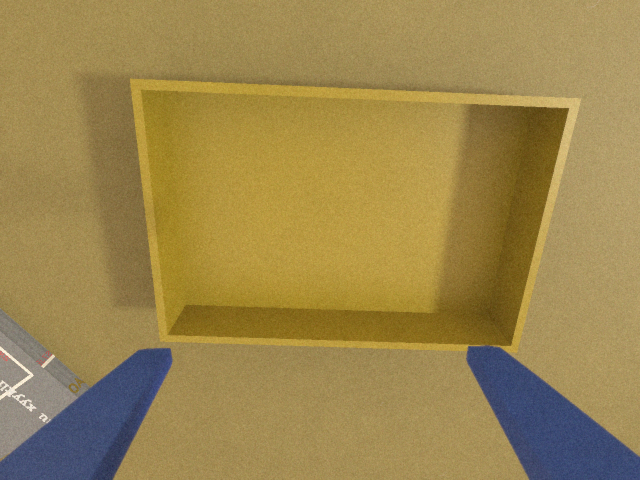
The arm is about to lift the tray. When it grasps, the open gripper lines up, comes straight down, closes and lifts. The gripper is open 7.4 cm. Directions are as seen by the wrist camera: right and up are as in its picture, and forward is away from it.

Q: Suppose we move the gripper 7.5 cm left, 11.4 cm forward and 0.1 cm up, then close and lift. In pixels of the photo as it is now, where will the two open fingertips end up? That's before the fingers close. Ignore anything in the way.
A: [110, 292] and [249, 291]

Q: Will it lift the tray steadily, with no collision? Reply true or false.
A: true

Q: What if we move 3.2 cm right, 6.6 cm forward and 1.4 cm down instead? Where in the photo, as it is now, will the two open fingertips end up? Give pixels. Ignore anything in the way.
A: [307, 343] and [486, 341]

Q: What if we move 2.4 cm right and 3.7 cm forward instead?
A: [280, 324] and [497, 322]

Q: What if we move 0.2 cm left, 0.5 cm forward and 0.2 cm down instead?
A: [170, 358] and [450, 355]

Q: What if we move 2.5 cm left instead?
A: [70, 354] and [366, 352]

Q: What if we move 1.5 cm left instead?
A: [111, 354] and [406, 352]
